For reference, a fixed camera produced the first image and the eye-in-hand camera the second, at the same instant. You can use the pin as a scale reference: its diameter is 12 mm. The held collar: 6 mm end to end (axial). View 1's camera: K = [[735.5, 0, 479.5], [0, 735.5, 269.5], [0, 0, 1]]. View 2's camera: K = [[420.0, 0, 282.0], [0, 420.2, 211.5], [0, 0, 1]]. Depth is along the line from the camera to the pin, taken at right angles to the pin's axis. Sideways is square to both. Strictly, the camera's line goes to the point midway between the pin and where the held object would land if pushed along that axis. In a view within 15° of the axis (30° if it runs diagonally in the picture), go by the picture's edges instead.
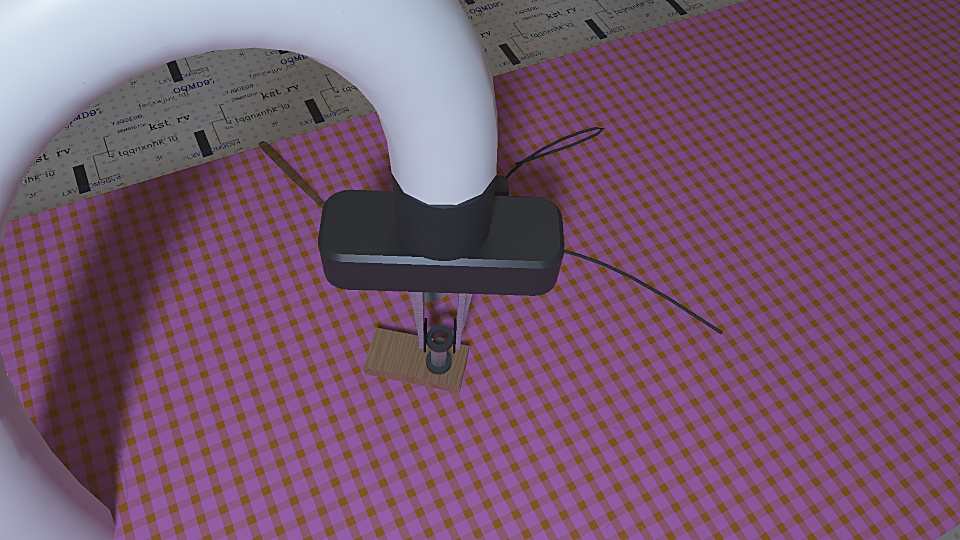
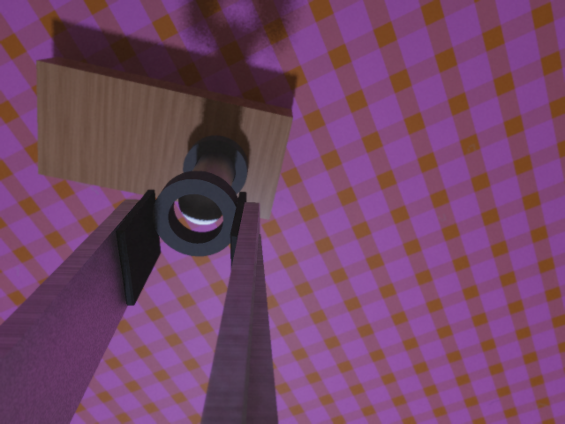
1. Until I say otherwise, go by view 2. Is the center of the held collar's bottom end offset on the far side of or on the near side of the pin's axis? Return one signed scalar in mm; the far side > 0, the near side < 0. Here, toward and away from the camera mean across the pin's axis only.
-0.7

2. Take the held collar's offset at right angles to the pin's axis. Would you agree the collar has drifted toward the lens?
Yes
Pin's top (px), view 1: (439, 344)
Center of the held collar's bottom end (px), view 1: (439, 340)
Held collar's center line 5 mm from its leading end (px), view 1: (439, 337)
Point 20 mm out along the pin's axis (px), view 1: (439, 331)
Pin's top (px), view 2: (201, 203)
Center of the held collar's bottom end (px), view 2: (200, 208)
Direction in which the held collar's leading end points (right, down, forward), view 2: [-0.01, -0.41, 0.91]
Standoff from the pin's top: 4.7 mm
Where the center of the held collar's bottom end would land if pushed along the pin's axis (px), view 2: (203, 201)
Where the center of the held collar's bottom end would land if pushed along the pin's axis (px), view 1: (439, 343)
